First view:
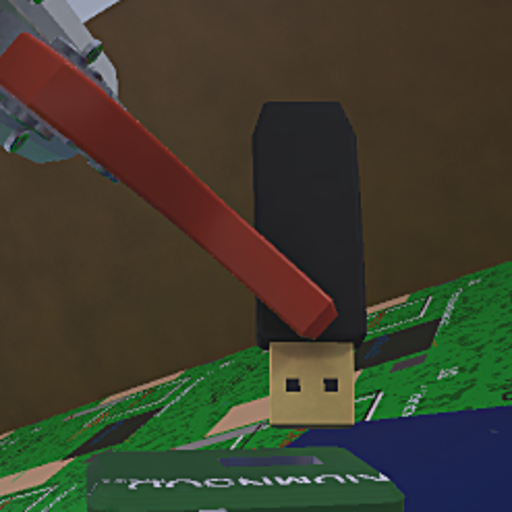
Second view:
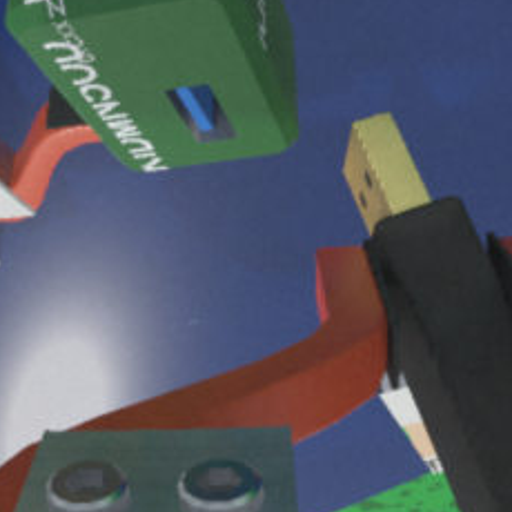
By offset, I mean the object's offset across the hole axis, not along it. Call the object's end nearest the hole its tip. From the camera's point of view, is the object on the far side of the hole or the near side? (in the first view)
The far side

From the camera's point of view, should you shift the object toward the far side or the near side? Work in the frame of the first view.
The near side

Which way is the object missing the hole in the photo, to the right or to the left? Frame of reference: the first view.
It's missing it to the right.

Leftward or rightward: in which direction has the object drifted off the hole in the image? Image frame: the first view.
Rightward

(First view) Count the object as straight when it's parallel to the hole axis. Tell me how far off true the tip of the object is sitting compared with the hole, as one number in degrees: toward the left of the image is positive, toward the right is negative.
-1.8°

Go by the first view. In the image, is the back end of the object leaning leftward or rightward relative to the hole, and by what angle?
Leftward, 1.8°

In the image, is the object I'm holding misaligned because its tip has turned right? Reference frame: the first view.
Yes

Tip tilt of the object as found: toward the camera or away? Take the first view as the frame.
As found, the tip is tilted 16.6° toward the camera.

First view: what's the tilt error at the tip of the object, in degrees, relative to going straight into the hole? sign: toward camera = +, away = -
+16.6°

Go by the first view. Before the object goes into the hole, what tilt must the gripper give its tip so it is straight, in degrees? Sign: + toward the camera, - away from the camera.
-16.6°
